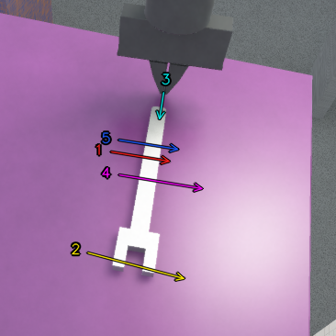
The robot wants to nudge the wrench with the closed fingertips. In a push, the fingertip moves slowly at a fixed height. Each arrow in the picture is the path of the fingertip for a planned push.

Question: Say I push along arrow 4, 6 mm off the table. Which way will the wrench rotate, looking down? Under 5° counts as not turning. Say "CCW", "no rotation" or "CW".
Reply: CW
